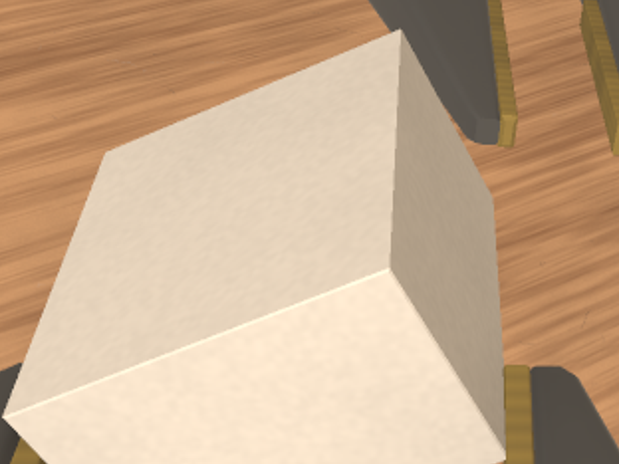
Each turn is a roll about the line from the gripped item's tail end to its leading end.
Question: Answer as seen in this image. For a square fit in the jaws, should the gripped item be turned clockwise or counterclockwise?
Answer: clockwise
